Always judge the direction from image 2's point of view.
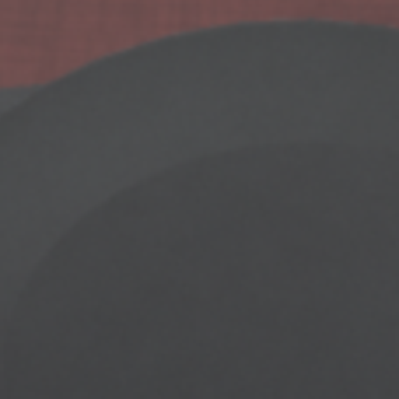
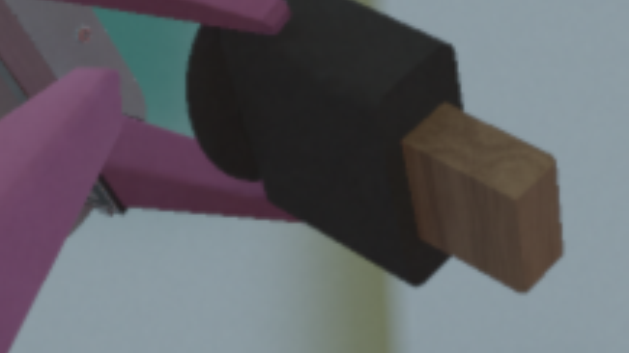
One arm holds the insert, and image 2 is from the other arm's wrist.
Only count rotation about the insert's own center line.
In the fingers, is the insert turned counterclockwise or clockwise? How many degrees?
7.9 degrees clockwise
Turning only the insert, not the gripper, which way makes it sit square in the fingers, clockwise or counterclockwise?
counterclockwise
